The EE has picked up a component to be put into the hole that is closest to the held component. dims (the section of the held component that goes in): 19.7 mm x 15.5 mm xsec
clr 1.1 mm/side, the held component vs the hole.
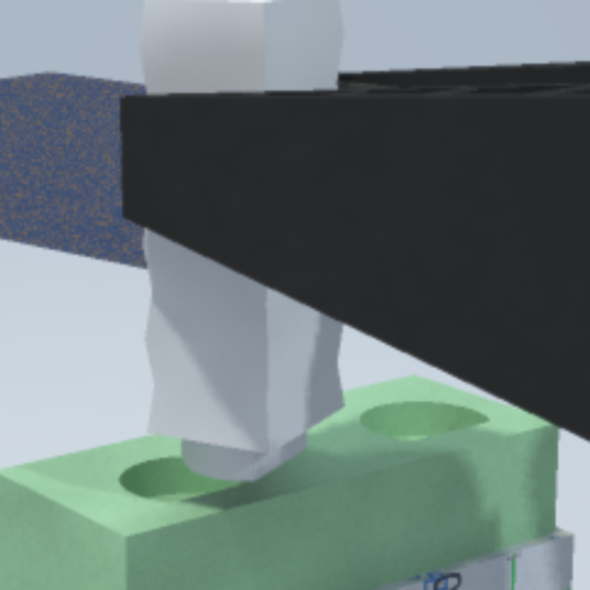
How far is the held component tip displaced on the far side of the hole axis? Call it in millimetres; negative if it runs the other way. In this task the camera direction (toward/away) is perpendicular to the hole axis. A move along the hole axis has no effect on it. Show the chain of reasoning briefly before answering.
Lower end at (248, 459), hole at (191, 478)
Gap along the axis ≈ 5.6 mm
Pushed straight in, it lands at (247, 495)
Its miss has a component of 16.2 px closer to the camera
Scale that way ≈ 2.23 px/mm
Offset = 16.2 / 2.23 = 7.3 mm
=> -7.3

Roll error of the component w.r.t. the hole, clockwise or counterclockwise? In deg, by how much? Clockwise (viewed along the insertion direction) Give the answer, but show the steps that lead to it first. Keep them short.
Across its lower end, its midline runs from (205, 451) to (292, 466)
Matched to the hole, that would run from (218, 446) to (279, 472)
So it's rolled about 23° counterclockwise
=> Counterclockwise, 23°

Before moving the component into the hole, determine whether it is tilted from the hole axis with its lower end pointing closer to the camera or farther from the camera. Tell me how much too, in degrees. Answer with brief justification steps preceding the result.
If it were straight, the component would be seen about 71° from end-on
It's seen about 70° from end-on
Its tail end leans 71 - 70 = 1° closer to the camera, so its lower end points farther from the camera
=> Farther, 1°

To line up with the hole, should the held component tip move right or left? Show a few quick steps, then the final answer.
Lower end at (248, 459), hole at (191, 478)
Gap along the axis ≈ 5.6 mm
Pushed straight in, it lands at (247, 495)
Its miss has a component of 57.0 px right
Scale that way ≈ 6.66 px/mm
Offset = 57.0 / 6.66 = 8.6 mm
=> Left

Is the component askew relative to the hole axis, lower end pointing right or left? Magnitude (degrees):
Right, 1°
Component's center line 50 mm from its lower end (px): (244, 126)
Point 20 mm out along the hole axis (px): (191, 351)
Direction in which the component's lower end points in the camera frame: [0.01, 0.98, 0.22]
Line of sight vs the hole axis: 71°
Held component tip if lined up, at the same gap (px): (191, 443)
